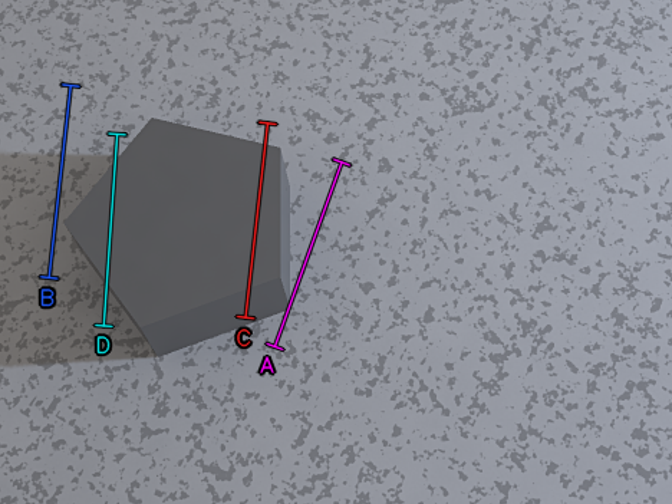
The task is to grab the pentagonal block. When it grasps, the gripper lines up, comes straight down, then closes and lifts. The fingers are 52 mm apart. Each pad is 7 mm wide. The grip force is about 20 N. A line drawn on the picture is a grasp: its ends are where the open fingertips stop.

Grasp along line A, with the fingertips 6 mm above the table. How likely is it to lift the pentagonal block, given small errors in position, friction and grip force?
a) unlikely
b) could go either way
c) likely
a
